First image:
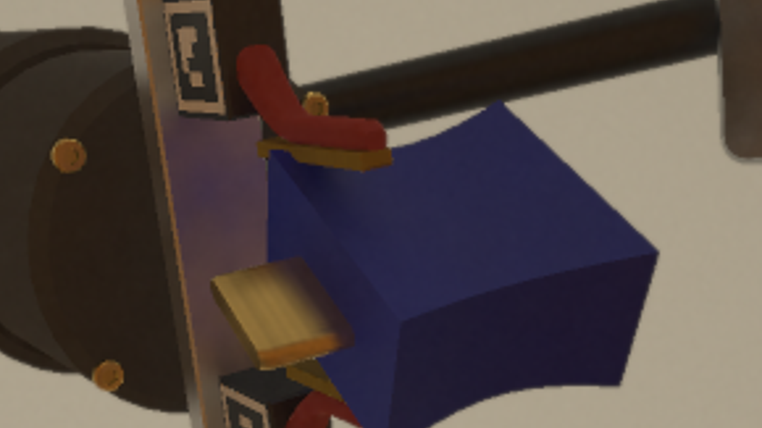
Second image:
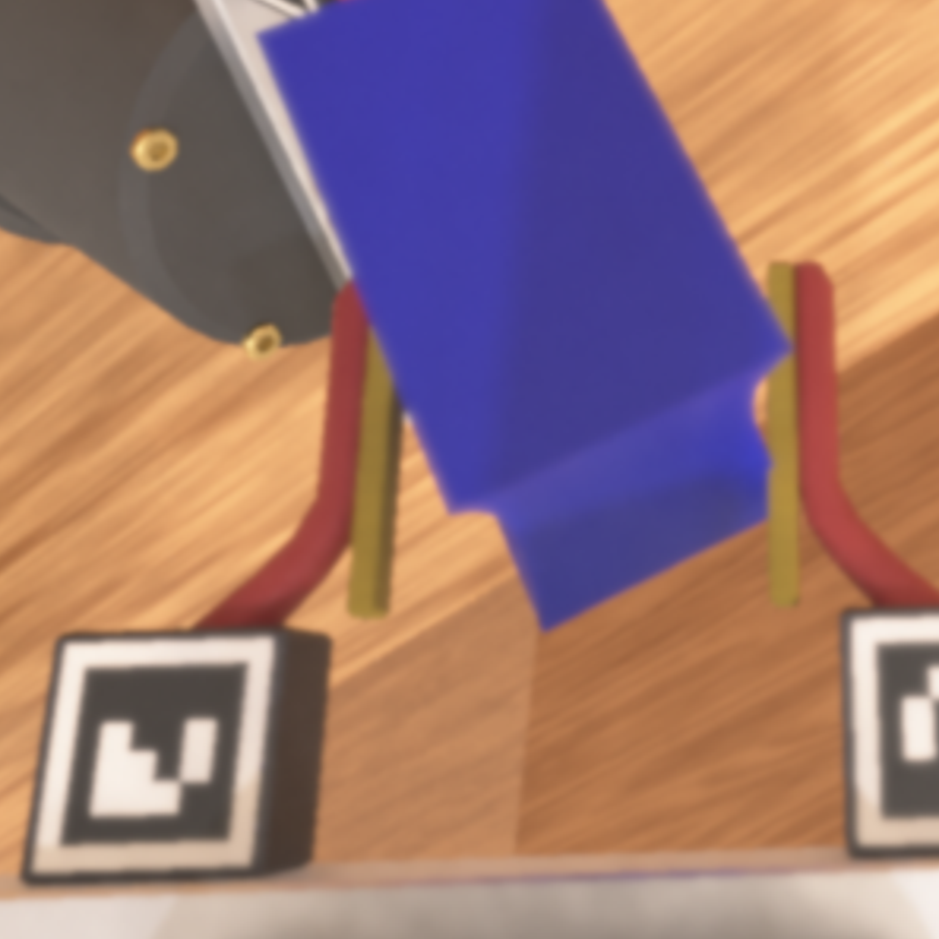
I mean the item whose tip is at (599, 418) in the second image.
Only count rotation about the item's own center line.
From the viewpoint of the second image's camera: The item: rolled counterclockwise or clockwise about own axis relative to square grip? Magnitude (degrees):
26° counterclockwise
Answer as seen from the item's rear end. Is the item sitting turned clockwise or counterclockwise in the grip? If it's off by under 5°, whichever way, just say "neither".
Counterclockwise
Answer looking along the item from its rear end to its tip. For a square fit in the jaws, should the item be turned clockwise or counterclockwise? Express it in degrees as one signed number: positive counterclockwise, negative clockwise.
-26
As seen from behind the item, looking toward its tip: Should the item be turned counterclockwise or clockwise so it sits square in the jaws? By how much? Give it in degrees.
26° clockwise
